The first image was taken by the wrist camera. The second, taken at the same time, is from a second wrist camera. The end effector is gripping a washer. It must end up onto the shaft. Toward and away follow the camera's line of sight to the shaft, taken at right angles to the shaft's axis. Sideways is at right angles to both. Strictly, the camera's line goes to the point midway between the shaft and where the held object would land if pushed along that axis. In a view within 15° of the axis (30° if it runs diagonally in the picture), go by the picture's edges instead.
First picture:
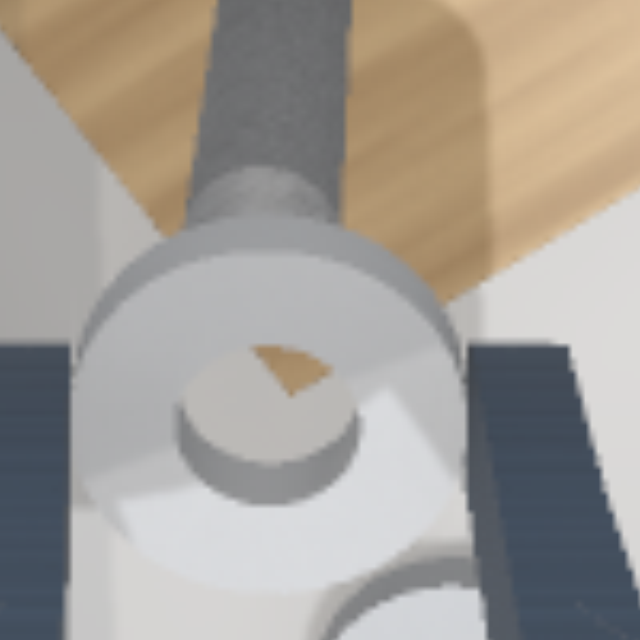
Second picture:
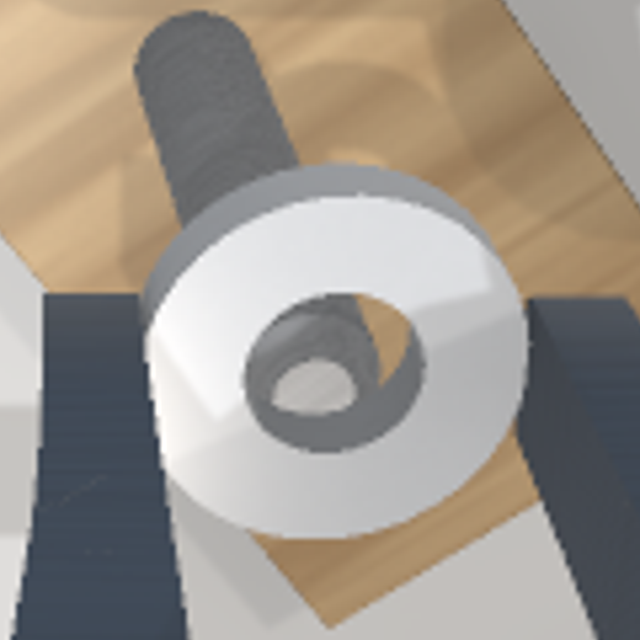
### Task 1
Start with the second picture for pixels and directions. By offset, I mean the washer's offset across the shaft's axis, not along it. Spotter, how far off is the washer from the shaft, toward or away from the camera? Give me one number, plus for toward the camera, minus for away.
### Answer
+6 mm
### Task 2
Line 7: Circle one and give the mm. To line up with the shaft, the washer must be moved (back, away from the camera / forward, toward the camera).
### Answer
Back, away from the camera, 6 mm
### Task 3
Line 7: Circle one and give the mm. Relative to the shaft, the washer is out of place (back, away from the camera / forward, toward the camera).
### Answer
Forward, toward the camera, 6 mm
